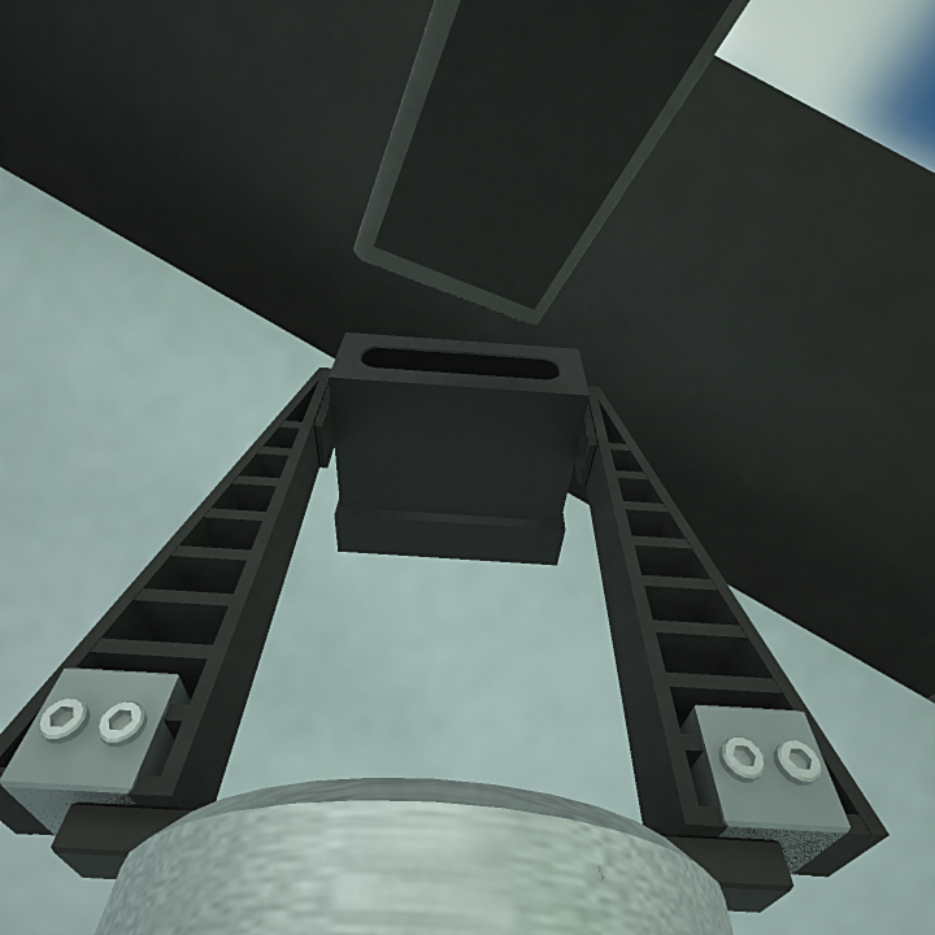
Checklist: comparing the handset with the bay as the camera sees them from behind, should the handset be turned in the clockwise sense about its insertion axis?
Yes

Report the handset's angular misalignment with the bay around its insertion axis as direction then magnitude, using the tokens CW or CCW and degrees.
CCW 3

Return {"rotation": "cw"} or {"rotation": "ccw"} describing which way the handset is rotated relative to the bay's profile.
{"rotation": "ccw"}

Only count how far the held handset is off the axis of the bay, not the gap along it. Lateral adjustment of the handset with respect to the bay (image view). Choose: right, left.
Right

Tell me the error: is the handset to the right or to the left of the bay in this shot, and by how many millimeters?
To the left, 3.9 millimeters

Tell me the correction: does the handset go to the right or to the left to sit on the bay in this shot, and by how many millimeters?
To the right, 3.9 millimeters

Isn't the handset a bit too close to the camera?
No

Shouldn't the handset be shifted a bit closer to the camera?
Yes

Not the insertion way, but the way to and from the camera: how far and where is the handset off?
1.8 mm too far from the camera

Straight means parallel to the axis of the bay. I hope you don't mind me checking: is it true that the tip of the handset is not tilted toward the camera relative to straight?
Yes

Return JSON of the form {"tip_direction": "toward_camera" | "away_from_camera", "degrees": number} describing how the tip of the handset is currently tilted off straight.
{"tip_direction": "away_from_camera", "degrees": 11}

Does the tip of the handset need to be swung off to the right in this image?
Yes.

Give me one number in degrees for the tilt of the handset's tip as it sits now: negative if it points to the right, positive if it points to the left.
+20°

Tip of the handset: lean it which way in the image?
Right
